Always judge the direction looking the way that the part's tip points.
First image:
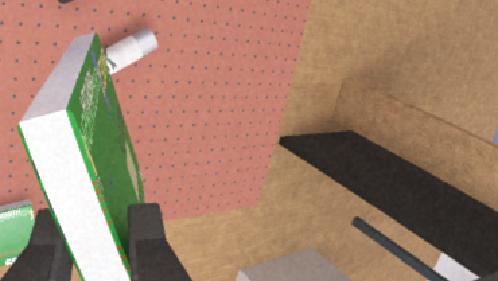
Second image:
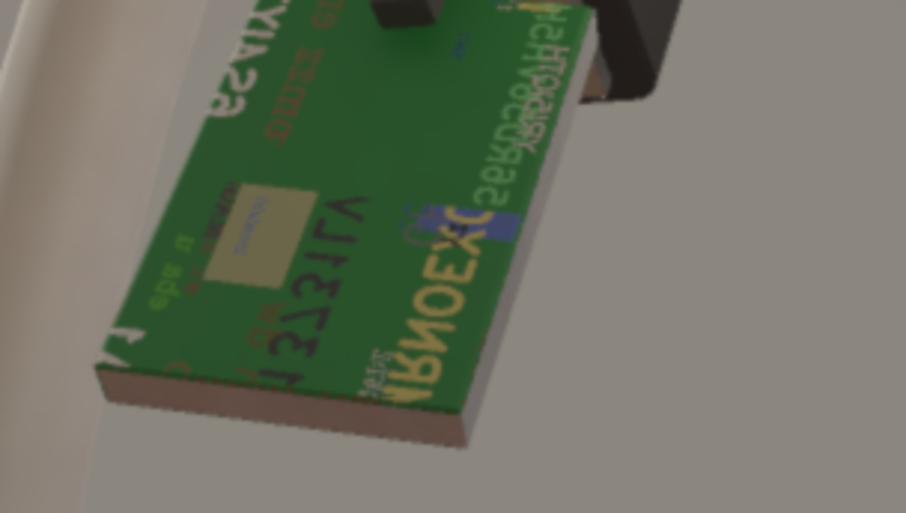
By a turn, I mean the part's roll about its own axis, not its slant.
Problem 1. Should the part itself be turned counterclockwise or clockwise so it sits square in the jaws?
clockwise
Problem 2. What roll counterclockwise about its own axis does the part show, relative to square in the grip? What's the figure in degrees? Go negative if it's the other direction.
13
